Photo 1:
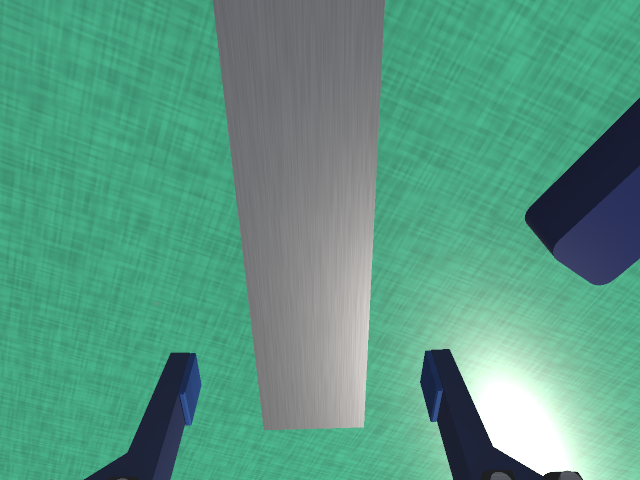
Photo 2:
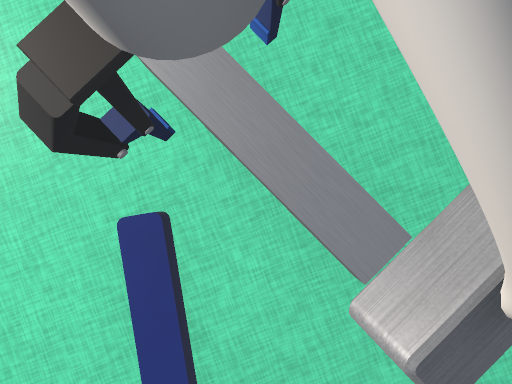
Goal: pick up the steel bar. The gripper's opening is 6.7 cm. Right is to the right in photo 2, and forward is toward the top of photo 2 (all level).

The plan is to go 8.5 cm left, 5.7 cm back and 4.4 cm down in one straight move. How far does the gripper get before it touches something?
About 3.9 cm
